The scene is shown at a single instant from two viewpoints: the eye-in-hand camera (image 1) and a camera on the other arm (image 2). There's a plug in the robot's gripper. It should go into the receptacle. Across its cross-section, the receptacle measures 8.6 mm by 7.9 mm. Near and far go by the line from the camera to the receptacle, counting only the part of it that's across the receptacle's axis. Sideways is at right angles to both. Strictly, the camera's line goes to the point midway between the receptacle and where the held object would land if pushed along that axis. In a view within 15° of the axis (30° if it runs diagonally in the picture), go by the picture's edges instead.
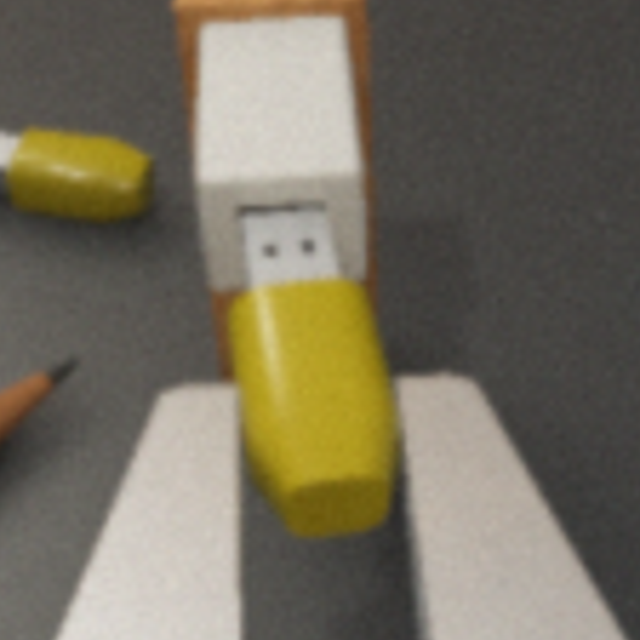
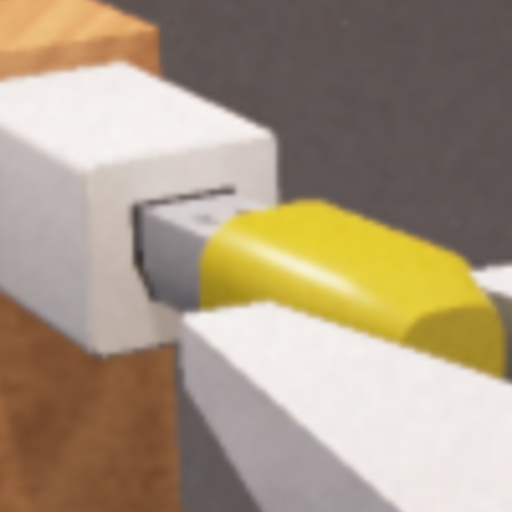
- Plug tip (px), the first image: (282,237)
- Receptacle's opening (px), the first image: (283,234)
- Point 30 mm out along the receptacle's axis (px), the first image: (295,469)
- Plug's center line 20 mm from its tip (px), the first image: (311,384)
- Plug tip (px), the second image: (187,247)
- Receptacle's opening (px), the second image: (185,245)
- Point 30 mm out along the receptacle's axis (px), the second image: (376,355)
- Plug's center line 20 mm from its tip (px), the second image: (333,312)
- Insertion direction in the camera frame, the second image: [-0.45, -0.17, 0.88]
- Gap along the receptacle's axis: 1 mm
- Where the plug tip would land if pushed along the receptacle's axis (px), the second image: (184,245)
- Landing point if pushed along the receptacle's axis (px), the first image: (282,234)
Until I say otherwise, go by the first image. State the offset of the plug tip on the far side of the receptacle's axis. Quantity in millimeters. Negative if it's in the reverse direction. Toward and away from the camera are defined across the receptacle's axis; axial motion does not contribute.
0
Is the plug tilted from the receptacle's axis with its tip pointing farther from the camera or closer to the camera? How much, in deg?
0.3 deg farther
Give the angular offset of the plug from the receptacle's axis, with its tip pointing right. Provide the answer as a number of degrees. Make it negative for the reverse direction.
-5.6
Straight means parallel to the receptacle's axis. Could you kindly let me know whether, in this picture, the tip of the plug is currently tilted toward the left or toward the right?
The tip is tilted toward the left.
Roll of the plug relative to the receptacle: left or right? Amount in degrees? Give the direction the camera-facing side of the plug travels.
2.1 deg right
